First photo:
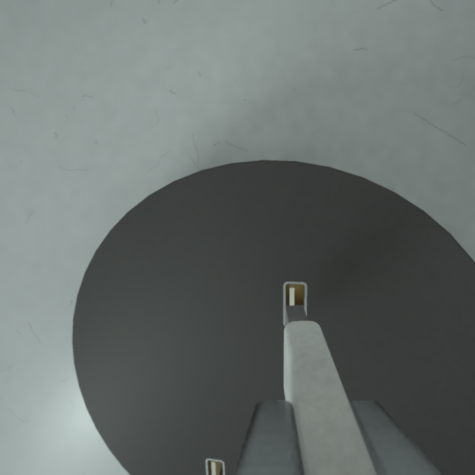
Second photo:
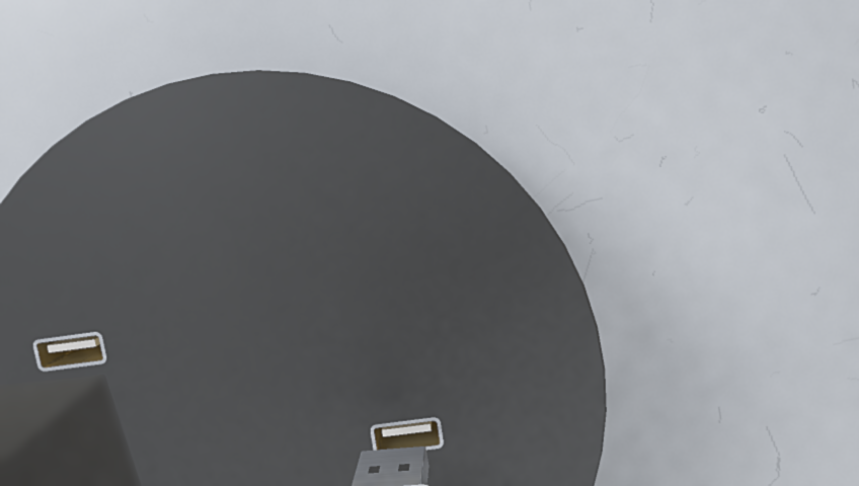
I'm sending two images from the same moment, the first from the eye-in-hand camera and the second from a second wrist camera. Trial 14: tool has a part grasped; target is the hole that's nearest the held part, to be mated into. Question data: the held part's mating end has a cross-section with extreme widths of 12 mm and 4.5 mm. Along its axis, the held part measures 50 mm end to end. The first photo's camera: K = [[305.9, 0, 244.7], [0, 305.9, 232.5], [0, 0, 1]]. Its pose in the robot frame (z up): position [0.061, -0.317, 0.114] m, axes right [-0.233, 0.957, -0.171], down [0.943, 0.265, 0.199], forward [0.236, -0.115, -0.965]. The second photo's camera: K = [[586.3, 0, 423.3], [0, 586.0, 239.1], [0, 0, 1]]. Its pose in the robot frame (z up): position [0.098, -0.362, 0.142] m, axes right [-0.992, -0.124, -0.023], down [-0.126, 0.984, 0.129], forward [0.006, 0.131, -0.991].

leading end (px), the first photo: (293, 325)
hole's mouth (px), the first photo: (295, 305)
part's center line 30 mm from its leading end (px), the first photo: (318, 431)
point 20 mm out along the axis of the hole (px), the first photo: (293, 344)
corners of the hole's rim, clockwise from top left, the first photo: (285, 283), (304, 284), (304, 326), (285, 325)
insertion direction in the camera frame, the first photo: [0.17, -0.20, 0.96]
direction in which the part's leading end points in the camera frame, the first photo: [0.02, -0.27, 0.96]
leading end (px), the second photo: (395, 458)
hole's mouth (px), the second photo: (406, 436)
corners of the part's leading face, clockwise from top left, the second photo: (361, 450), (425, 445), (429, 466), (365, 471)
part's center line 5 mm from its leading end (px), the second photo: (391, 476)
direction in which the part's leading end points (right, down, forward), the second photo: [0.08, -0.29, 0.96]
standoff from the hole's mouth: 8.6 mm
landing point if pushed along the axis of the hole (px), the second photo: (398, 436)
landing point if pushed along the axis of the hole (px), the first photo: (294, 310)
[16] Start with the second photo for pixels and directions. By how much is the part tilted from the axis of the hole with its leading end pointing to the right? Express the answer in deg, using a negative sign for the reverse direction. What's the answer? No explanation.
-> 2
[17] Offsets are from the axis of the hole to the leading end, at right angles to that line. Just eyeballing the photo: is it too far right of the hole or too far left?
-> It's too far left.
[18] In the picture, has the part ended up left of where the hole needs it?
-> Yes
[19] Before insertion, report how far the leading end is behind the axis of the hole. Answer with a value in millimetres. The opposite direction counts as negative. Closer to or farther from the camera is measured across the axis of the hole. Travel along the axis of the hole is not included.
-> 0.3
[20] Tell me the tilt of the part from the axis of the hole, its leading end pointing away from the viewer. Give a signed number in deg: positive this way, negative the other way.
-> -10
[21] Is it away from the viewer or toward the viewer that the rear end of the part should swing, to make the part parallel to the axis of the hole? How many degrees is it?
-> toward, 10 deg
